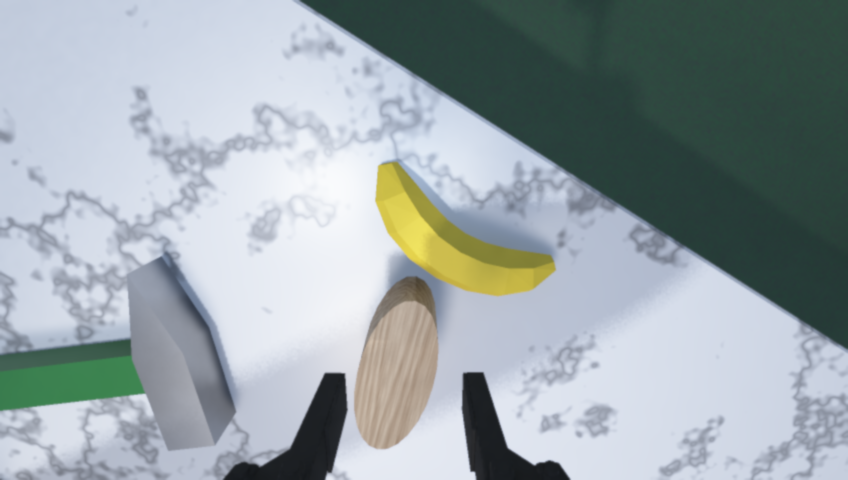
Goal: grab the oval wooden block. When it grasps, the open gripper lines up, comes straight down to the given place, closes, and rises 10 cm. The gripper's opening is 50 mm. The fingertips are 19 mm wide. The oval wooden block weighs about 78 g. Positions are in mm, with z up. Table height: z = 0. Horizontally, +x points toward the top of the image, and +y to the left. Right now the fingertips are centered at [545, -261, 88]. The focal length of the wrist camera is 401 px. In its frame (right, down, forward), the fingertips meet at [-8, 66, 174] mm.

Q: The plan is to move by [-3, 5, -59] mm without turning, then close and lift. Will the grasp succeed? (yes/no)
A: yes
